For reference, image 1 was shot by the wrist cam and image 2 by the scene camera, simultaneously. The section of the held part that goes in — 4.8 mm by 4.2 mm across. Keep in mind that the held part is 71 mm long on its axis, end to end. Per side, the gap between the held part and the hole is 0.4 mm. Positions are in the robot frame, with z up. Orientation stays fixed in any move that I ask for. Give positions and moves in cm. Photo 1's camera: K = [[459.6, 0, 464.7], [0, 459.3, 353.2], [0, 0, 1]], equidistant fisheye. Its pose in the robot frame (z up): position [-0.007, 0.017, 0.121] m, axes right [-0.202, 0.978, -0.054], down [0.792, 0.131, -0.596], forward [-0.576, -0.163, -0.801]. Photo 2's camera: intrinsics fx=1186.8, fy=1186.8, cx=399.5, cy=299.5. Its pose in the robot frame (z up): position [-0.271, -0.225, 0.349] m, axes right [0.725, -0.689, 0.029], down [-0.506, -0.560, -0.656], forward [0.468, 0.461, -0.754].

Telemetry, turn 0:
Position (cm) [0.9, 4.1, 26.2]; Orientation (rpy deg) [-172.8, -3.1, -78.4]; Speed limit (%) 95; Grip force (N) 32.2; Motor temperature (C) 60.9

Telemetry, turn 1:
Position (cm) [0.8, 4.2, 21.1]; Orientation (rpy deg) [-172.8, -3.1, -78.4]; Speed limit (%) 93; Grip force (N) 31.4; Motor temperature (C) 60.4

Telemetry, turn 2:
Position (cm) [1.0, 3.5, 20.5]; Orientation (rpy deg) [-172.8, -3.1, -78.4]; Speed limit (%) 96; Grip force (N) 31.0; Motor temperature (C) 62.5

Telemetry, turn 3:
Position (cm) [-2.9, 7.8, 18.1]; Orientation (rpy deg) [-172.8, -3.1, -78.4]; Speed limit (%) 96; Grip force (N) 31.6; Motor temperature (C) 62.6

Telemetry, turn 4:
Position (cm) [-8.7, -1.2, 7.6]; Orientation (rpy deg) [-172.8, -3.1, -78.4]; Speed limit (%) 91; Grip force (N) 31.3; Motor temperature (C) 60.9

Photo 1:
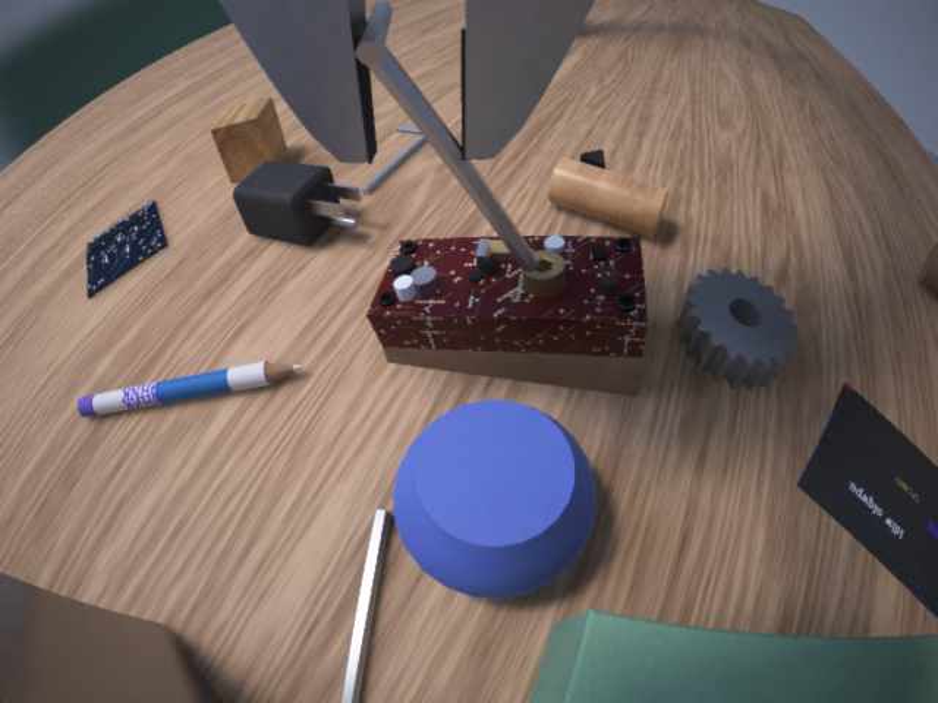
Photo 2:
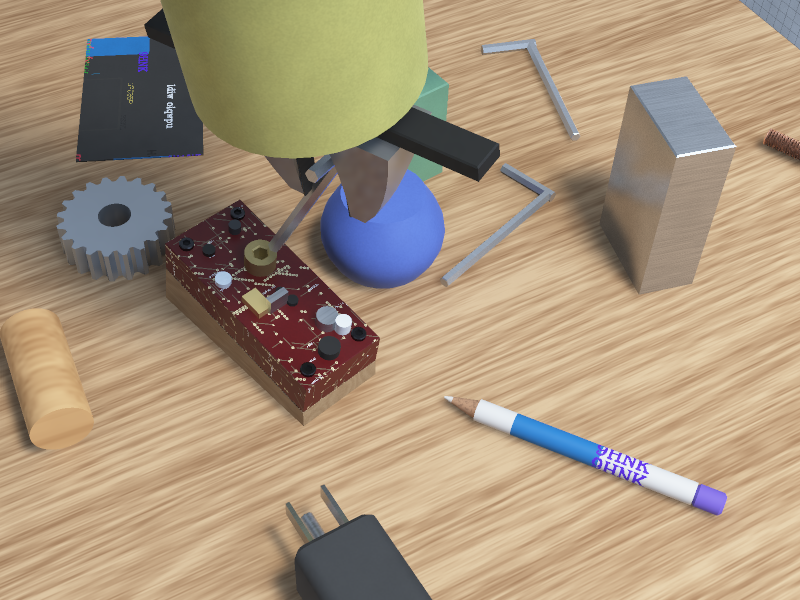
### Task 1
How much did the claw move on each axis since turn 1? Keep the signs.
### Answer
[-9.5, -5.4, -13.5]
